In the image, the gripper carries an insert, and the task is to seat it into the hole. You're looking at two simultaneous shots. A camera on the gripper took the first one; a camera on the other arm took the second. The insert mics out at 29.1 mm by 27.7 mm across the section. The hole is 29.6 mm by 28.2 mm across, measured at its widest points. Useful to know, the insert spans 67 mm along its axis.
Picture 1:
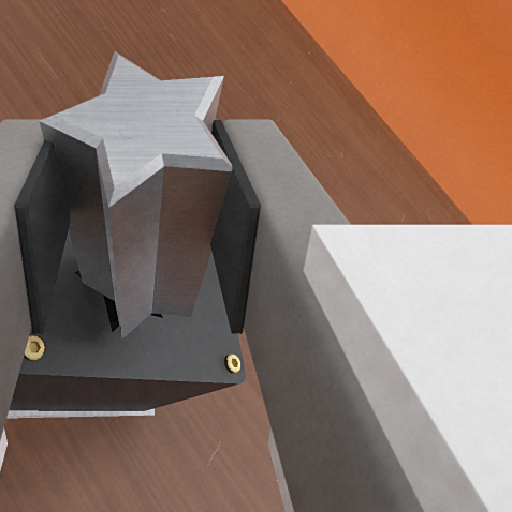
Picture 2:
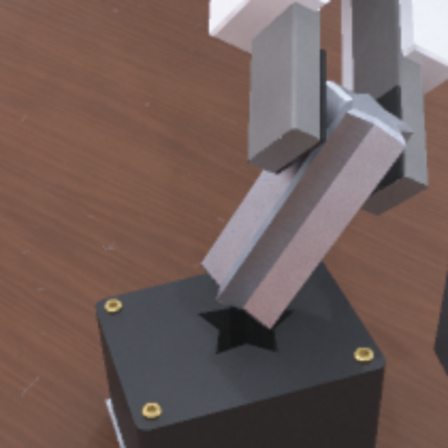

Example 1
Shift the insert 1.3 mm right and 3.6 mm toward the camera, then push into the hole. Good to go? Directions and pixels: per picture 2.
Not yet. Tilt the insert's rear end 33° left and 13° toward the camera, pivoting on its tip. Roll it 5° counterclockwise, as seen from its rear end. Then make that move, and guide it straight in.
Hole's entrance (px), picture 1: [123, 281]
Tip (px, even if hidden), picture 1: [141, 284]
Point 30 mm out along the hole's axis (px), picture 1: [193, 236]
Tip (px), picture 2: [241, 296]
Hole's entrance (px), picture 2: [246, 323]
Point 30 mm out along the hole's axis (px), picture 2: [244, 246]
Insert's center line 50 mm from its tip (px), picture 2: [337, 160]
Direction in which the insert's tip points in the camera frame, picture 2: [-0.47, 0.74, 0.49]
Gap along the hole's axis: 7.8 mm
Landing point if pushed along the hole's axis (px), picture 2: [241, 315]
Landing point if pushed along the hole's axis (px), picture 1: [125, 294]
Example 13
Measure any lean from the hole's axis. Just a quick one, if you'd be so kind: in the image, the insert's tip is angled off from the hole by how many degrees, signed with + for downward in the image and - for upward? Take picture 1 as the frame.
+18°
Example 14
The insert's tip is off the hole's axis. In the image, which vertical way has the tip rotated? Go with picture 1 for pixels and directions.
Down
